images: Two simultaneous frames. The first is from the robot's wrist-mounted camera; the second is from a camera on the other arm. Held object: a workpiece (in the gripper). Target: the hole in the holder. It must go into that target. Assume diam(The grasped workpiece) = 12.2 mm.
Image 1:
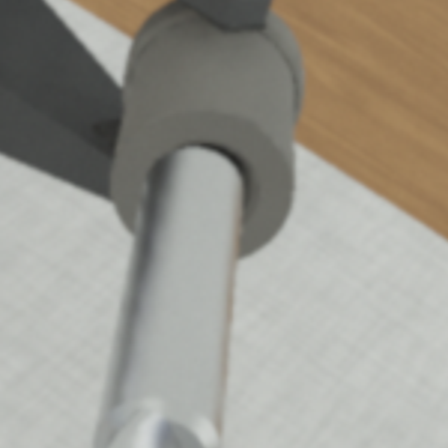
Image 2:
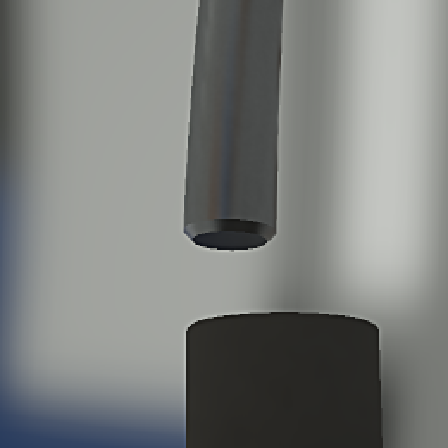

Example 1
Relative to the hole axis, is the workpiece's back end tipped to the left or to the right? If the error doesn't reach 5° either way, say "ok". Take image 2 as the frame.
ok

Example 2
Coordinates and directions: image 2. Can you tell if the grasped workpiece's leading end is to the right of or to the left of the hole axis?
Left

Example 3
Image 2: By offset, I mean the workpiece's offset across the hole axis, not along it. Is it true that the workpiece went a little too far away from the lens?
No
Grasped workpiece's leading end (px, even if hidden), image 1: (193, 186)
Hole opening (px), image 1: (202, 190)
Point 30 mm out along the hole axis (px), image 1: (188, 322)
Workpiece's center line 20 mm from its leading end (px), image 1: (180, 277)
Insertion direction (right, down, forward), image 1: [0.00, -0.61, 0.79]
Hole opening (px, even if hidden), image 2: (282, 329)
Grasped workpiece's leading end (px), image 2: (229, 241)
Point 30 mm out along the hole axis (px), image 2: (284, 112)
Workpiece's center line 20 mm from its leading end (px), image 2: (235, 99)
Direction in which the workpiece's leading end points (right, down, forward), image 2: [0.03, 0.98, -0.20]
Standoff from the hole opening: 11.2 mm
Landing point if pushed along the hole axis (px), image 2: (228, 327)
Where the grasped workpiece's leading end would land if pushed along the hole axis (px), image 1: (199, 143)
